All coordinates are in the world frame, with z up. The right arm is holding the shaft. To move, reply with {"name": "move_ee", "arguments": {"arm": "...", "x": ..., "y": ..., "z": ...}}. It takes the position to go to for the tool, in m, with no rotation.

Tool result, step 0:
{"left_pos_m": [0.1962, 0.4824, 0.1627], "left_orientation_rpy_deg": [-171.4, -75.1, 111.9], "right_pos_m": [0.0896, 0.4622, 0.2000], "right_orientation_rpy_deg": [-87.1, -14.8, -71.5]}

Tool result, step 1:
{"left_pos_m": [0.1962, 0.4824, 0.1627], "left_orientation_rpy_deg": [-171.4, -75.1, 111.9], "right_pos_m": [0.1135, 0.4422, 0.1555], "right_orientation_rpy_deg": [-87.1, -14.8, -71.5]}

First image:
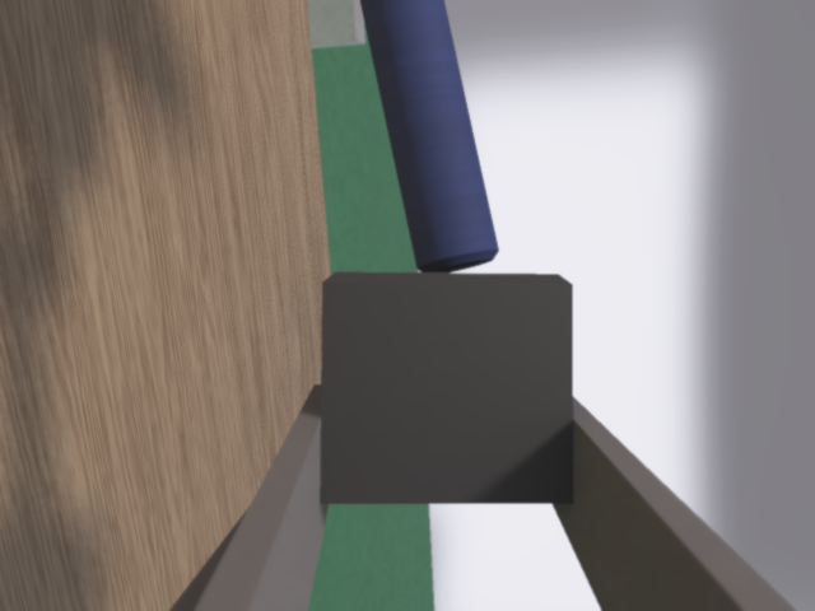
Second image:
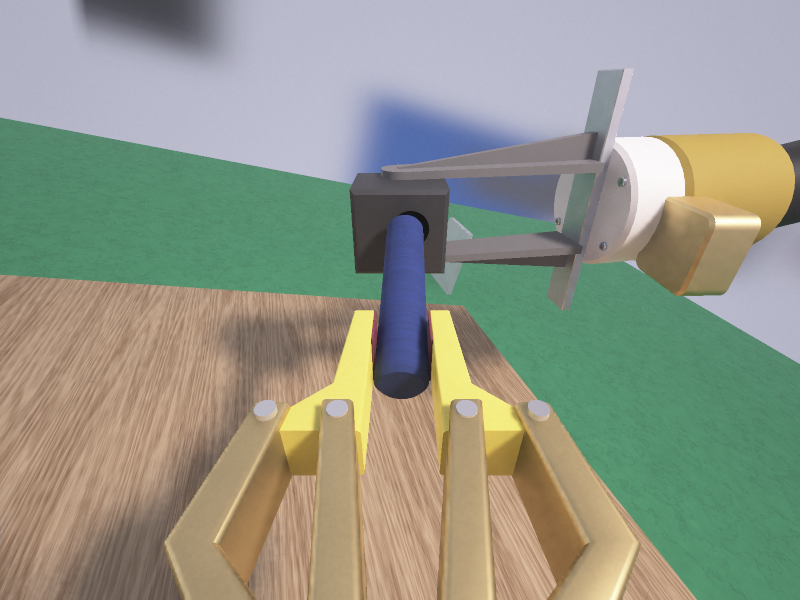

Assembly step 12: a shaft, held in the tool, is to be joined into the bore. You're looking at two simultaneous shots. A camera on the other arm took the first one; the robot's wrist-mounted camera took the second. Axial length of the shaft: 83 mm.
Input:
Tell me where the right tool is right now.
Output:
[0.1135, 0.4422, 0.1555]

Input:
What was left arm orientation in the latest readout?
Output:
[-171.4, -75.1, 111.9]

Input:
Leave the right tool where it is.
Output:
{"name": "move_ee", "arguments": {"arm": "right", "x": 0.1135, "y": 0.4422, "z": 0.1555}}
